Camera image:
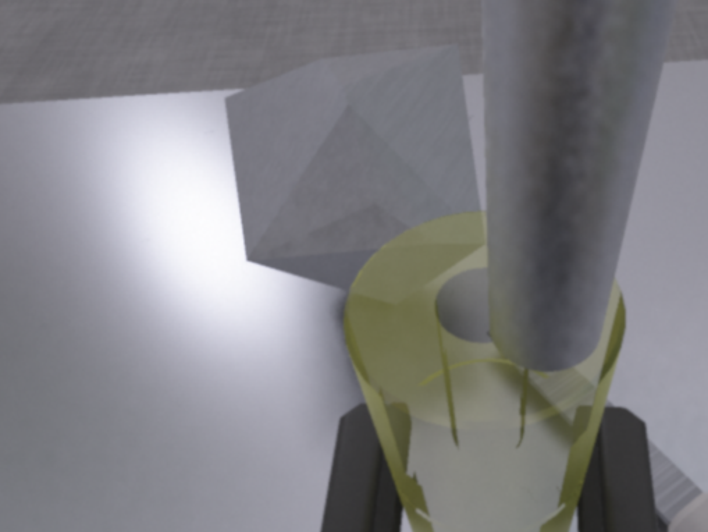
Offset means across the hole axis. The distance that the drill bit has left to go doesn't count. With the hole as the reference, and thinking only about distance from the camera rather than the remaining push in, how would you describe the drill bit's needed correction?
Further from the camera
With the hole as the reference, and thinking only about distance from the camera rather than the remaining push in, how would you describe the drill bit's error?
Closer to the camera than the target
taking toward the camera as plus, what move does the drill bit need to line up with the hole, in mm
-5.0 mm
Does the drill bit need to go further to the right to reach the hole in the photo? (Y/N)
N
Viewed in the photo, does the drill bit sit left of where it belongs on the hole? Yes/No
No
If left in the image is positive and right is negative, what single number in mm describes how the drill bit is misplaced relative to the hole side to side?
-3.9 mm
